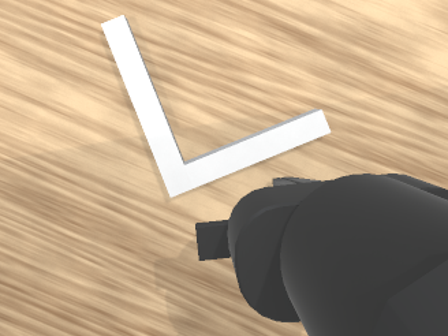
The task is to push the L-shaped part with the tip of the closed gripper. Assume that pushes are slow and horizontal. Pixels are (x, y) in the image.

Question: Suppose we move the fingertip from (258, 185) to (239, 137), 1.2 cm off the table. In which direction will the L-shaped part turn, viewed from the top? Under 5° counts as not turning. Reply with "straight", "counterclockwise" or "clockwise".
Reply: counterclockwise

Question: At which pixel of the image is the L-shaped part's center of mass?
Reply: (195, 124)

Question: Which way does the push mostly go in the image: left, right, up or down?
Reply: up
